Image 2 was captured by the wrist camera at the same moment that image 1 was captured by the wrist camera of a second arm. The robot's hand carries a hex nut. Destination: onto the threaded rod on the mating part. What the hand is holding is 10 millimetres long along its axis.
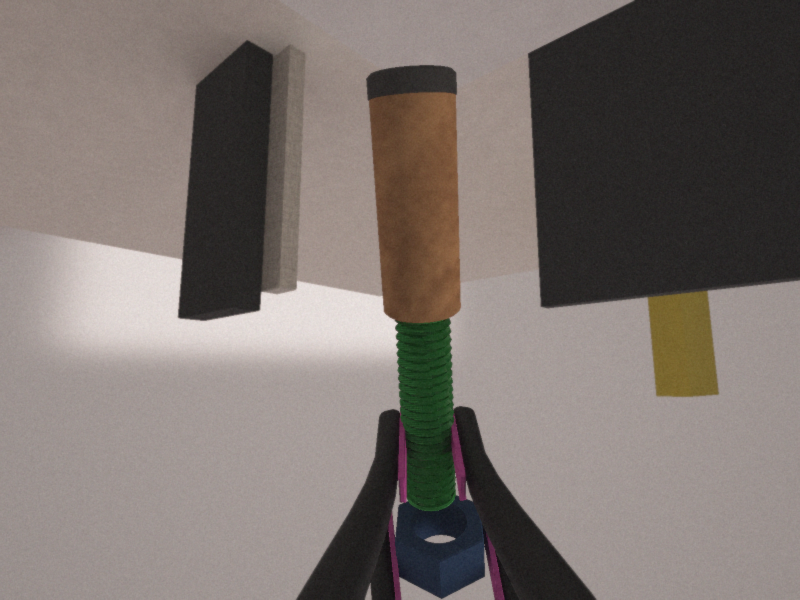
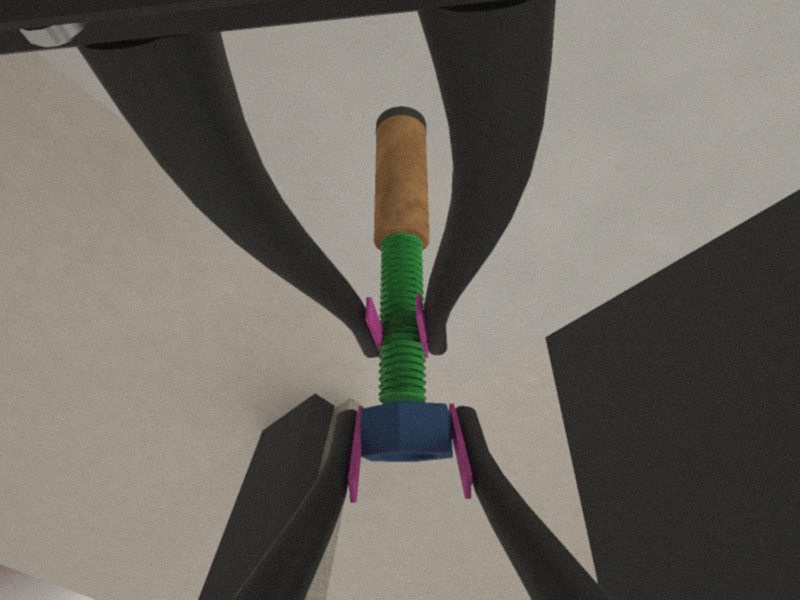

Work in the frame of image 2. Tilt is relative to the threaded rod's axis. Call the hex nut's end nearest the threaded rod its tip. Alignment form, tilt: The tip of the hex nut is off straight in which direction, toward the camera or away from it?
The tip is off straight by 1.7° toward the camera.

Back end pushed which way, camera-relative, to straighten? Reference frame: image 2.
Toward the camera.

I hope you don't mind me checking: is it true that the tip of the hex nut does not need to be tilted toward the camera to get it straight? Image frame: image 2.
Yes

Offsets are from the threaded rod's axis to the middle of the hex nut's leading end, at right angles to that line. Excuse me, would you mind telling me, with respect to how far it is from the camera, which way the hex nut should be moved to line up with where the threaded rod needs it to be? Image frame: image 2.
Farther from the camera

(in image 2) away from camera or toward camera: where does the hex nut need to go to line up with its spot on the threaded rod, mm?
away from camera, 5 mm

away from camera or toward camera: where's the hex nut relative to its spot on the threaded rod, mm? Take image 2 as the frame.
toward camera, 5 mm

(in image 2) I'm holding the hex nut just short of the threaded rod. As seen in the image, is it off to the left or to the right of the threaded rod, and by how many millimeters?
To the right, 1 mm

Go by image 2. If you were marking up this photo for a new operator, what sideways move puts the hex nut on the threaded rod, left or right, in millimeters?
Left, 1 mm
